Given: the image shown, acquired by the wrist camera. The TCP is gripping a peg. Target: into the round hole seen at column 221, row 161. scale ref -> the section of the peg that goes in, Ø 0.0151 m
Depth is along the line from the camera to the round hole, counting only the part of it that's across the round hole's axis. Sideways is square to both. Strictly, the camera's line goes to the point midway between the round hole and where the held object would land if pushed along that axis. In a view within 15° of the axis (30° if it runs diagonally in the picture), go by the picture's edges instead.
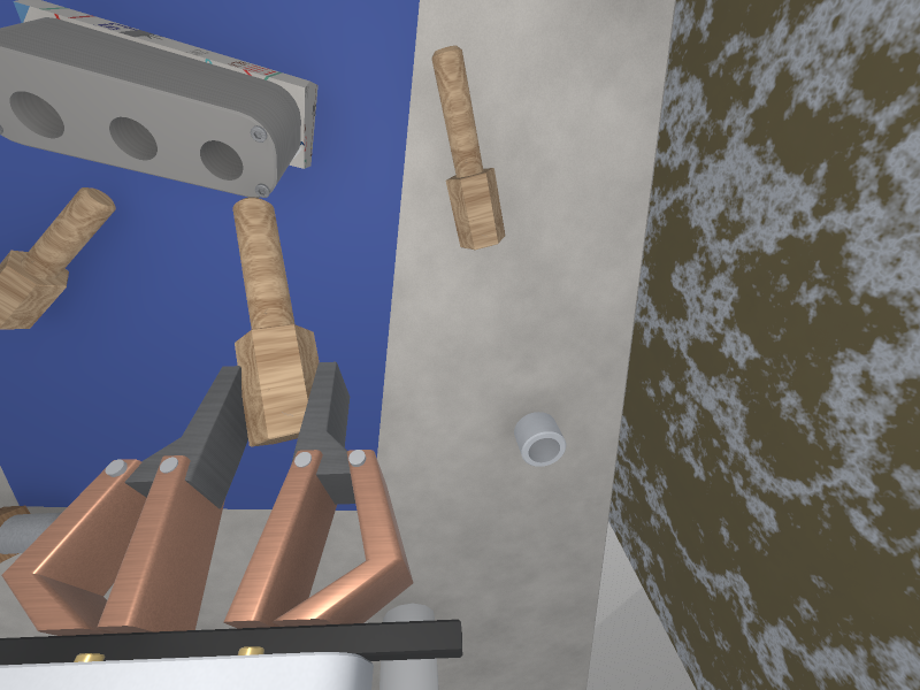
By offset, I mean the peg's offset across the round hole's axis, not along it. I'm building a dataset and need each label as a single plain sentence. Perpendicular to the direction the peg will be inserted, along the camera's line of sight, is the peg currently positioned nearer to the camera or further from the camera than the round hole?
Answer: It is positioned further from the camera.

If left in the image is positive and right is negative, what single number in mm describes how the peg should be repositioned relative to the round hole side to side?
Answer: +17.2 mm

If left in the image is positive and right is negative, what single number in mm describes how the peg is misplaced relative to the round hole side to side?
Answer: -17.2 mm

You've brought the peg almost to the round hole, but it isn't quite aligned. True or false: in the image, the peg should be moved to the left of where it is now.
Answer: True

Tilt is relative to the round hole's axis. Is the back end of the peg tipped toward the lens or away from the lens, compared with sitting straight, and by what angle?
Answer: Away from the lens, 10°

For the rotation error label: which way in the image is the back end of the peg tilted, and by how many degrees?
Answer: Right, 32°

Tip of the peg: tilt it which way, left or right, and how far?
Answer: 32° to the right

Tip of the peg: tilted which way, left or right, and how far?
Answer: 32° to the left
